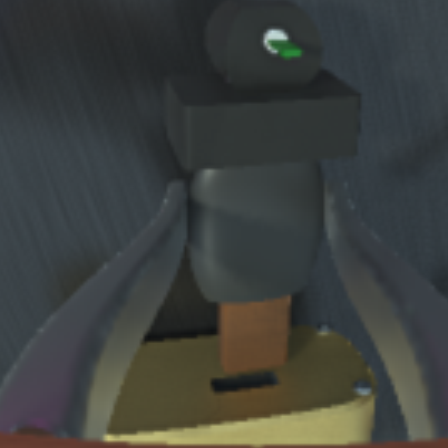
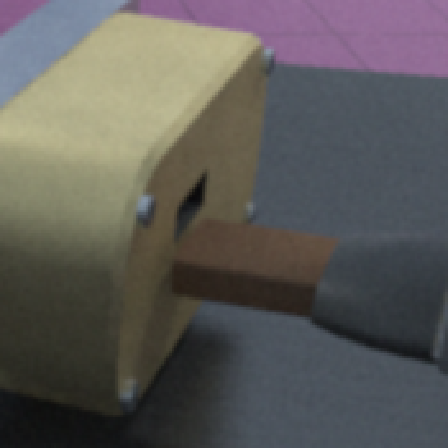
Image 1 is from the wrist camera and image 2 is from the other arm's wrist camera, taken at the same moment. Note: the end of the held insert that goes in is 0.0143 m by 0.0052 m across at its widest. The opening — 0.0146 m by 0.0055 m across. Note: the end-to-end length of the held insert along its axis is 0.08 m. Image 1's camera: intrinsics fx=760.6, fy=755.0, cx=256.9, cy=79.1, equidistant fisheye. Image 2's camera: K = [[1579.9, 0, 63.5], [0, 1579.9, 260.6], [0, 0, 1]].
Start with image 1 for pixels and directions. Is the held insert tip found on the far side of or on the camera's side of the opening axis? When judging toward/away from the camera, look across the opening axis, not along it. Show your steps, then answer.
Image 1: leading end at (253, 363), opening at (244, 382)
Image 2: leading end at (187, 254), opening at (191, 205)
Let g be the gap along the axis, d the offset away from image 1's camera, and s the offset to the right in image 1
s ≈ 1.9 mm
In image 1 it looks 4.4 mm out along the axis: 0.81 g + 0.59 d = 4.4
In image 2 it looks 6.4 mm across the axis (down is positive): 0.98 d + 0.19 s = 6.4
Solving: g = 0.9 mm, d = 6.2 mm
Final answer: Far side

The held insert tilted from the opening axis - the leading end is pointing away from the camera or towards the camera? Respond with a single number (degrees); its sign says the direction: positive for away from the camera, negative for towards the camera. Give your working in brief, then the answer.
If it were straight, the held insert would be seen about 56° from end-on
It's seen about 53° from end-on
Its tail end leans 56 - 53 = 3° towards the camera, so its leading end points away from the camera
Final answer: 3

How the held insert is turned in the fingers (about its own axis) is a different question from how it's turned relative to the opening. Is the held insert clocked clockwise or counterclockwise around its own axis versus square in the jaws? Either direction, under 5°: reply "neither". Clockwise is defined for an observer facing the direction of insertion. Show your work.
Across its leading end, its midline runs from (223, 367) to (282, 358)
Square in the fingers, that would run from (222, 362) to (284, 363)
So it's rolled about 16° counterclockwise
Final answer: Counterclockwise
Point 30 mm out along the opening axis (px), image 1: (245, 261)
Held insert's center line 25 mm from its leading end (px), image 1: (255, 267)
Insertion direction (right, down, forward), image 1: [-0.01, 0.97, 0.22]
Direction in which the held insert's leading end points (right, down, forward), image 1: [-0.02, 0.96, 0.27]
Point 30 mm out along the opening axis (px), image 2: (418, 252)
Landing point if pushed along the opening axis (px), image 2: (180, 253)
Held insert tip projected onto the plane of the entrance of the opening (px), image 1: (253, 366)
